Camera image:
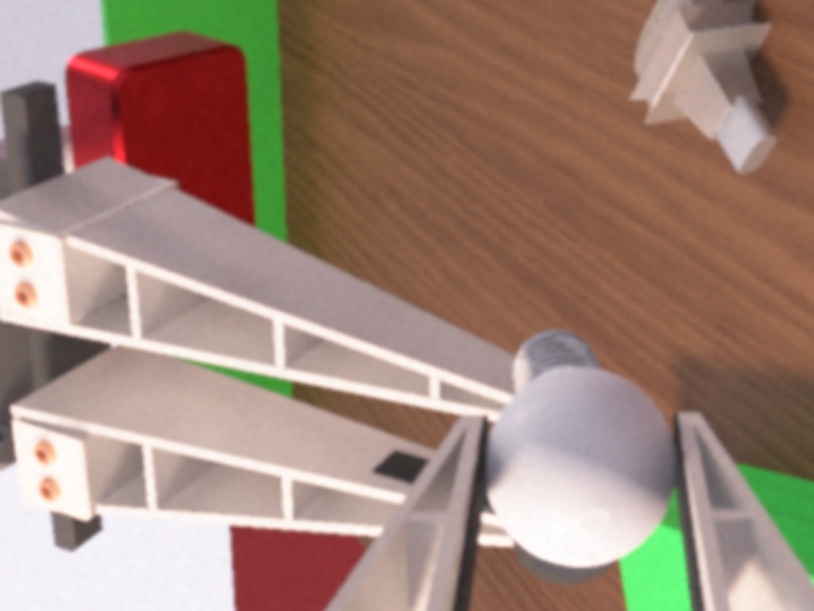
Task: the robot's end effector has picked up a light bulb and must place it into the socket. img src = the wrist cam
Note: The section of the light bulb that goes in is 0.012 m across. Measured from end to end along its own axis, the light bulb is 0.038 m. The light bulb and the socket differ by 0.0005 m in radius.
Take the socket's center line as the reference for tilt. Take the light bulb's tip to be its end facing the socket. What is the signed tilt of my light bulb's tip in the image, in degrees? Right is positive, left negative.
-8.4°
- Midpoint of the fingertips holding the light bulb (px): x=580, y=440
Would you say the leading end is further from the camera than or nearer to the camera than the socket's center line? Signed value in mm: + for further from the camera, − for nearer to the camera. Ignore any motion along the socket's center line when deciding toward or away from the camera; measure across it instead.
-30.4
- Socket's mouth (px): x=567, y=539
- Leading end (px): x=554, y=365
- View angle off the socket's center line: 35.8°
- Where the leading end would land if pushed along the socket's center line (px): x=554, y=359
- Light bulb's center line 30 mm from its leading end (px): x=585, y=481
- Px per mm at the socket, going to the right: 6.6
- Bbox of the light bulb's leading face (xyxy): [514, 328, 594, 401]
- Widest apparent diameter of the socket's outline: 86 px
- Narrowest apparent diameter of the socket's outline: 72 px
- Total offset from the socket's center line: 30.5 mm
